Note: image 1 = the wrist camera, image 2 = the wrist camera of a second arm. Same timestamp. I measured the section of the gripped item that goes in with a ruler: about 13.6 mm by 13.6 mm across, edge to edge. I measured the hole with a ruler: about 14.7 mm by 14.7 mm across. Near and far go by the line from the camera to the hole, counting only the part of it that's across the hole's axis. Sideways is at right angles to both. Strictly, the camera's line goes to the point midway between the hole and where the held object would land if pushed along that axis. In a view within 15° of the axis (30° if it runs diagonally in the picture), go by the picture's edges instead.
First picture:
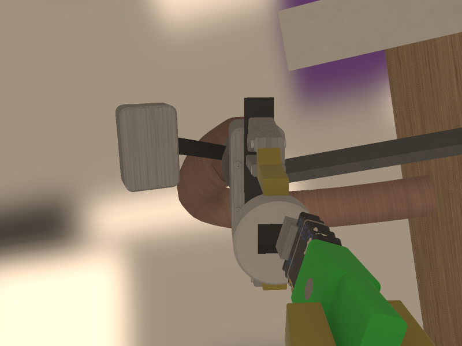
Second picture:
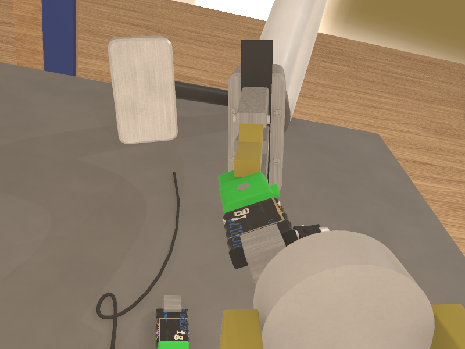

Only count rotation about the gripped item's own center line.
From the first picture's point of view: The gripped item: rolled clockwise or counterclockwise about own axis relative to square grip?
clockwise
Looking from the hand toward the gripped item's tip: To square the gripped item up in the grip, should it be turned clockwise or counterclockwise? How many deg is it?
counterclockwise, 17.0 degrees
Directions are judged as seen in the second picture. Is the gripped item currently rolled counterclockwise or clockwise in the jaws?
counterclockwise
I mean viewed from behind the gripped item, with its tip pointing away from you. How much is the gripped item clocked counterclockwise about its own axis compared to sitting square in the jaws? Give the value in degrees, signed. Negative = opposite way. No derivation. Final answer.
-17.0
